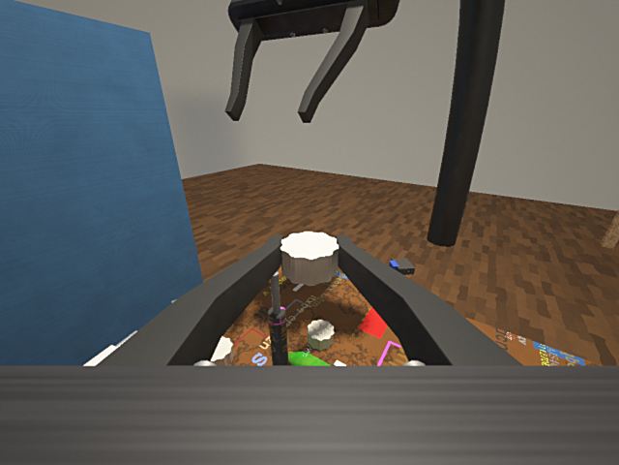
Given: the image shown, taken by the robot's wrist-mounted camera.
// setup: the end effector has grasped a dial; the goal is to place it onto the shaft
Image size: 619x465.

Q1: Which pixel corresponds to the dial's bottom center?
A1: [309, 268]

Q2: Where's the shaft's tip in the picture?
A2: [274, 273]

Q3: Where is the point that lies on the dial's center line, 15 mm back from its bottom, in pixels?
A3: [309, 244]

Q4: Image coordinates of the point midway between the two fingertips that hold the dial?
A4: [309, 244]

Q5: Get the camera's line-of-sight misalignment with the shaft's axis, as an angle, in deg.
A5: 56.3 degrees

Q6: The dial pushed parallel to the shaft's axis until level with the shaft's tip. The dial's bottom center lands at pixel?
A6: [309, 287]

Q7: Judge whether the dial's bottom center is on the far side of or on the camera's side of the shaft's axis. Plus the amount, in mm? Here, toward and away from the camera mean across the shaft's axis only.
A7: Camera's side, 16 mm

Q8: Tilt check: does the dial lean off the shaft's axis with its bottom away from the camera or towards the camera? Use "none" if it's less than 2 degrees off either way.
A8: none

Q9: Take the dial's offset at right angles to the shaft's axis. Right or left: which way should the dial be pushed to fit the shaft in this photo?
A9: It should be pushed to the left.
